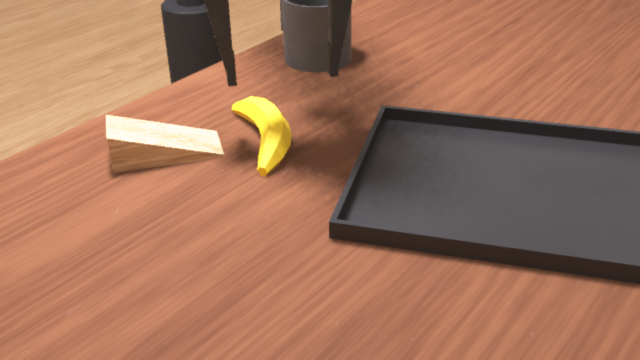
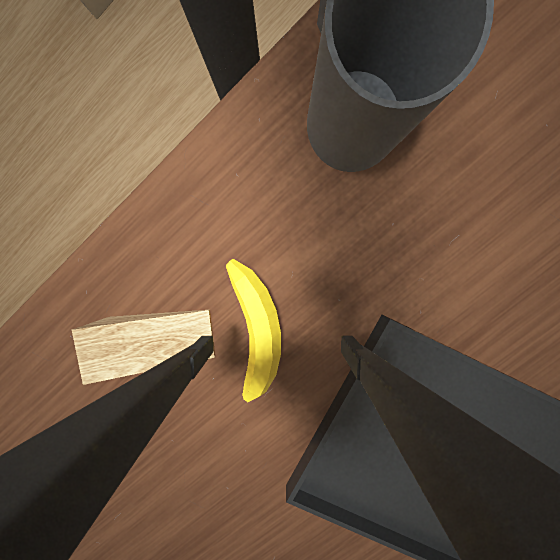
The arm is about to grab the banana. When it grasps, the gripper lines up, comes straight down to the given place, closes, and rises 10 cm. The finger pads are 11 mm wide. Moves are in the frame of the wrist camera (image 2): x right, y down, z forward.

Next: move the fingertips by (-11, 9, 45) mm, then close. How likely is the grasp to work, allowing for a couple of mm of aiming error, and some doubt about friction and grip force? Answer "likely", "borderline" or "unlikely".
borderline

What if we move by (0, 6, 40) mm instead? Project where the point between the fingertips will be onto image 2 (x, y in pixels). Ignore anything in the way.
(277, 336)

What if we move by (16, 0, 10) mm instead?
(297, 340)

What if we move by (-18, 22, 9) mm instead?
(253, 369)

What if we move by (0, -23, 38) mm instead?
(277, 306)

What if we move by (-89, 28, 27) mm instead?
(173, 366)

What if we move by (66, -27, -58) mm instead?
(423, 324)

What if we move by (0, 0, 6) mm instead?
(277, 341)

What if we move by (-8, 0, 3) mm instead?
(265, 342)
